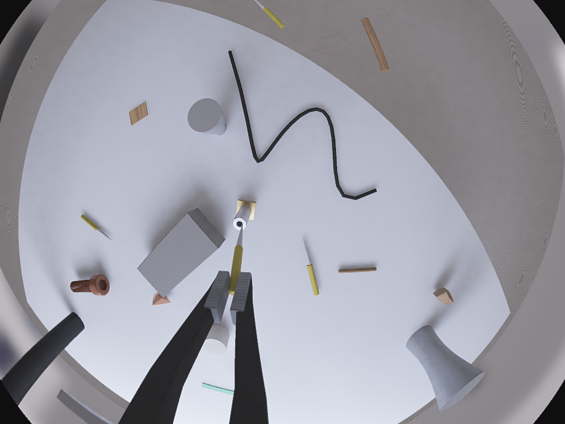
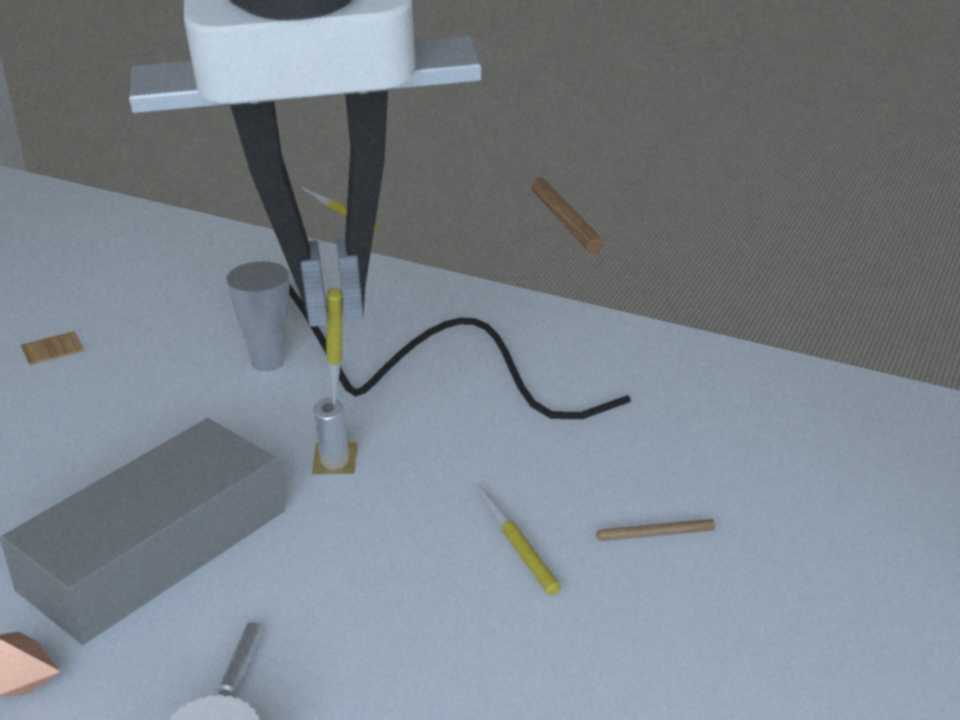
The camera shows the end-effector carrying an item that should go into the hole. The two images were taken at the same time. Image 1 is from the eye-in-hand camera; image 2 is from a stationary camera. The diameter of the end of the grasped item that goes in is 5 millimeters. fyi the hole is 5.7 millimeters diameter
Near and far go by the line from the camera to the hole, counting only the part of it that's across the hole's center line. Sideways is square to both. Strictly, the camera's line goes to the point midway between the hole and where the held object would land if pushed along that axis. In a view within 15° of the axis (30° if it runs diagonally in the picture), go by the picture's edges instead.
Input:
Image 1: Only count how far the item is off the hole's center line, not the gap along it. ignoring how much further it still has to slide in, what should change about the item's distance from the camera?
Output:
make it farther
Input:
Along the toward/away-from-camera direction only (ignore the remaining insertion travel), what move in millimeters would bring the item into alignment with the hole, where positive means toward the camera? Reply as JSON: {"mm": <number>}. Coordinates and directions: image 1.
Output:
{"mm": -1}
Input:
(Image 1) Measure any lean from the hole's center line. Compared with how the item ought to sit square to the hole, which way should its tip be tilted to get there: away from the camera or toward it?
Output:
Away from the camera
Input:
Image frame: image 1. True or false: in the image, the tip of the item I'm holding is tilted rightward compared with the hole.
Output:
False
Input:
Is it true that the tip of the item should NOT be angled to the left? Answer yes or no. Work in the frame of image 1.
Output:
yes
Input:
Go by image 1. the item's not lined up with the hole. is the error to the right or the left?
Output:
to the right
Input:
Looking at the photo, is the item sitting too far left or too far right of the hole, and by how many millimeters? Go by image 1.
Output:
Too far right, 3 mm
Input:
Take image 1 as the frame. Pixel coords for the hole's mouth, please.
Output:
(239, 224)
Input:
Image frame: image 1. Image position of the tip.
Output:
(242, 224)
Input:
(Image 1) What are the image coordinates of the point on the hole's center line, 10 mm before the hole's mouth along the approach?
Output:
(237, 229)
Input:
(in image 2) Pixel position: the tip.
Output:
(334, 403)
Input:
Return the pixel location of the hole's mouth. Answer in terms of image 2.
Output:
(327, 407)
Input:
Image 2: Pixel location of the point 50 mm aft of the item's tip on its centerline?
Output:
(334, 328)
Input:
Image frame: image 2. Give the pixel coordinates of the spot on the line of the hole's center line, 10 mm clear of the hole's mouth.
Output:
(325, 391)
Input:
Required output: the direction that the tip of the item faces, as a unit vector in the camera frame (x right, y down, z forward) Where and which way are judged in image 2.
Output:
[-0.09, 0.60, 0.79]
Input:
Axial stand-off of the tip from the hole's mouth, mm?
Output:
2 mm
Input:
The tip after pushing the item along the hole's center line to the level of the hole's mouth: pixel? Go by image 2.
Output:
(334, 406)
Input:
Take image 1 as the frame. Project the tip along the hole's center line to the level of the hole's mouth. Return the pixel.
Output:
(242, 223)
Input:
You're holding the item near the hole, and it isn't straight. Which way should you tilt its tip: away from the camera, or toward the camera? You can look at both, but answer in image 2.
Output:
toward
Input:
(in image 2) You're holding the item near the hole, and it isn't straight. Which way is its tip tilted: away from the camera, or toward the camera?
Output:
away
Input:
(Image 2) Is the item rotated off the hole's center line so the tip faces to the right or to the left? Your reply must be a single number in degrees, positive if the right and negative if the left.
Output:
-4.3
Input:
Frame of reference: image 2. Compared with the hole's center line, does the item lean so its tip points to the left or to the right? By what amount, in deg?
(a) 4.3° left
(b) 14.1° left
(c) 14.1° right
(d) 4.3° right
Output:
a
